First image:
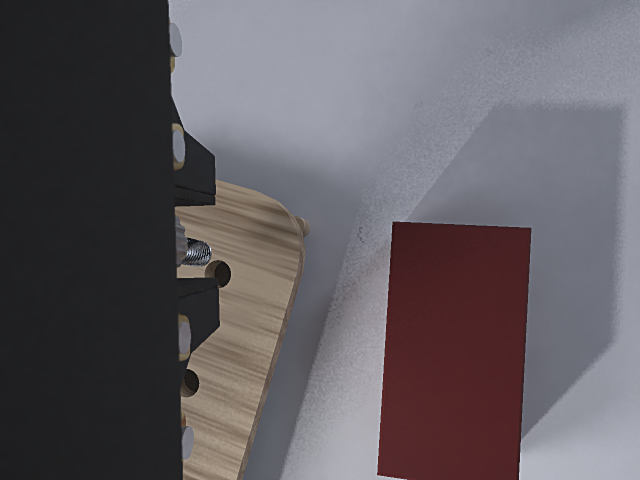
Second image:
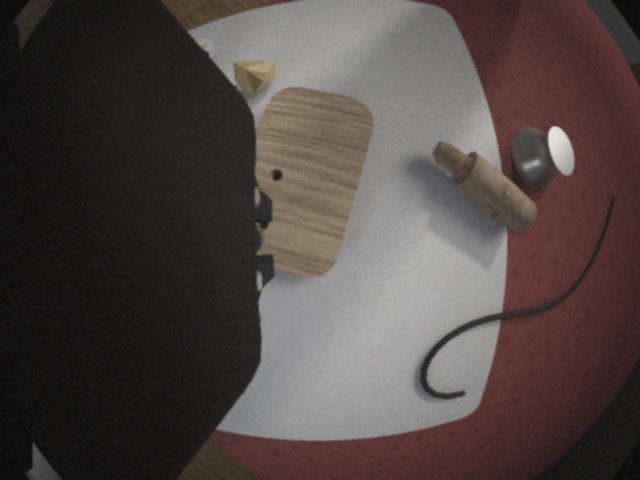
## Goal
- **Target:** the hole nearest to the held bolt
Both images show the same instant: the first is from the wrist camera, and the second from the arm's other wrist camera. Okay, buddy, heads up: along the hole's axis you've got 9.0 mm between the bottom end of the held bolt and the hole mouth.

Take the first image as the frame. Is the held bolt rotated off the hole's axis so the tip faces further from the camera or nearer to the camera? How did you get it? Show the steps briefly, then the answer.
If it were straight, the held bolt would be seen about 25° from end-on
It's seen about 30° from end-on
Its back end leans 30 - 25 = 5° further from the camera, so its tip points nearer to the camera
So: nearer
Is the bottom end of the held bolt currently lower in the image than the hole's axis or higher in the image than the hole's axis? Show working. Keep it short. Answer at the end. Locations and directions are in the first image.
Tip at (200, 254), hole at (217, 274)
Gap along the axis ≈ 9.0 mm
Pushed straight in, it lands at (217, 255)
Its miss has a component of 18.9 px toward the top of the picture
Scale that way ≈ 4.13 px/mm
Offset = 18.9 / 4.13 = 4.6 mm
So: higher
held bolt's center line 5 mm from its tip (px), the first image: (189, 251)
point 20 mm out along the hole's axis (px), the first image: (177, 274)
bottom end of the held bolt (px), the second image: (258, 233)
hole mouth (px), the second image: (262, 223)
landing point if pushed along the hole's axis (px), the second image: (263, 232)
